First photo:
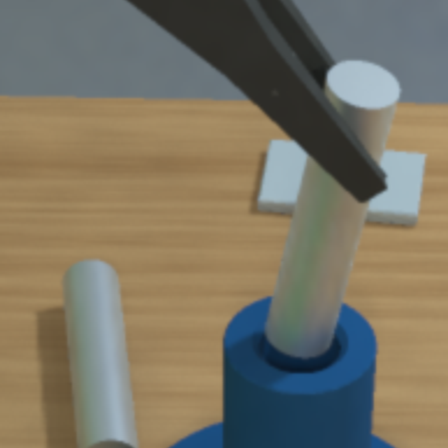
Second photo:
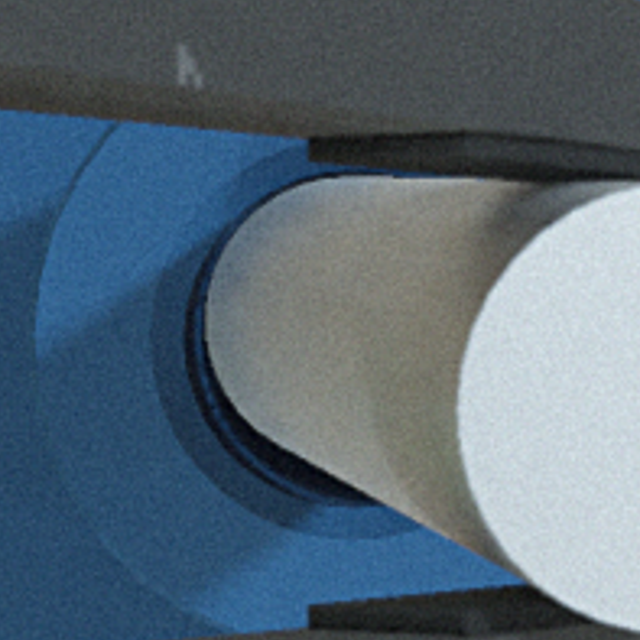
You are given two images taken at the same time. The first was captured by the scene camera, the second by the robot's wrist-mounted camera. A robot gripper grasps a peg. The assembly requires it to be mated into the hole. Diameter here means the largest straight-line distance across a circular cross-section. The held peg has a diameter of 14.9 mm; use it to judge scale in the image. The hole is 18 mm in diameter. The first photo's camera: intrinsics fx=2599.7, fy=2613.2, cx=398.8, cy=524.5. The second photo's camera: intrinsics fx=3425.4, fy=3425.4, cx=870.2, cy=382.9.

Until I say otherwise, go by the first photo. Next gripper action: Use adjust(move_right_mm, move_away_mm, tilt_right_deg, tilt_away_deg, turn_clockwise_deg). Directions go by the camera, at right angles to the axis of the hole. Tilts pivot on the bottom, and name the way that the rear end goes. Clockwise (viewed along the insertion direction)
adjust(0.4, -0.9, -10, 2, 0)
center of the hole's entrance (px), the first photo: (300, 341)
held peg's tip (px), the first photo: (298, 333)
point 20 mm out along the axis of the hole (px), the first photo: (302, 270)
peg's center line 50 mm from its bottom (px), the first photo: (344, 157)
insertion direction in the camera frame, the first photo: [-0.05, 0.71, 0.70]
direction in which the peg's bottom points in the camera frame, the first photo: [-0.22, 0.67, 0.71]
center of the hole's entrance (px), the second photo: (355, 338)
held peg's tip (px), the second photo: (349, 319)
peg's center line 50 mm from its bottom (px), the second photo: (557, 375)
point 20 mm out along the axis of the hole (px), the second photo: (355, 333)
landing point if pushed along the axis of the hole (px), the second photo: (349, 320)
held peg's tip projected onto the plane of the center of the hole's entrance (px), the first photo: (298, 338)
